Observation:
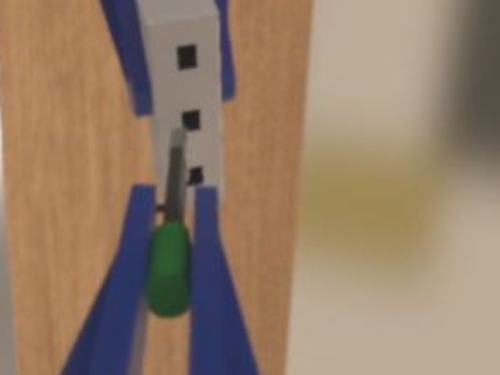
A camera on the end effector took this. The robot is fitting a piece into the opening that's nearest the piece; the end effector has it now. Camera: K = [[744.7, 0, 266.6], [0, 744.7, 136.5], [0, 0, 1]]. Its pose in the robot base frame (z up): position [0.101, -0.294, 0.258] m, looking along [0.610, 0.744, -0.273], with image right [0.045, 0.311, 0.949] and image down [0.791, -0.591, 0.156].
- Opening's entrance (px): (191, 121)
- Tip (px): (180, 139)
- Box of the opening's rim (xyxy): [181, 108, 200, 133]
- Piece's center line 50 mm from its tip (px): (170, 264)
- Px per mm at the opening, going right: 4.3
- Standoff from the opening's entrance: 0.30 cm
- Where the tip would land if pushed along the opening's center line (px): (178, 130)
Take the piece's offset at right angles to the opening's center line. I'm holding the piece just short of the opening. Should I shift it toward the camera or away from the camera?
I should shift it toward the camera.
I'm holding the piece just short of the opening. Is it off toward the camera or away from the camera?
It's off away from the camera.
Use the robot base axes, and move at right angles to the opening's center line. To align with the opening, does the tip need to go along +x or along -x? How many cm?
-x, 0.21 cm
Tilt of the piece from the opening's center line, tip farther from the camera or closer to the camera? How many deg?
Farther, 20 degrees
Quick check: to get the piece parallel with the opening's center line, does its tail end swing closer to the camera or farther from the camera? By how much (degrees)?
Farther, 20 degrees
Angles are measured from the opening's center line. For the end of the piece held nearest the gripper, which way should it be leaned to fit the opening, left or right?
right
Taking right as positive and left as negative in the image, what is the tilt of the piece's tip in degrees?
9°
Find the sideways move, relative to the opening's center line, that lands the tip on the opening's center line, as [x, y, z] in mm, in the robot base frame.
[-2.1, 1.7, 2.8]
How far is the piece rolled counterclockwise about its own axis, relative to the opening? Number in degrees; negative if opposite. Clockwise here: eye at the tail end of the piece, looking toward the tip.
2
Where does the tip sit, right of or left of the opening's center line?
Left
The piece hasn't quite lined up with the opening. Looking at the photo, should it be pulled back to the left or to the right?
It should be pulled back to the right.
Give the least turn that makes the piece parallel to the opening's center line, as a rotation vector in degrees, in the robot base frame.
[-12, 10, 16]
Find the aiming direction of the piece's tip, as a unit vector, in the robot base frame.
[0.22, 0.90, -0.38]
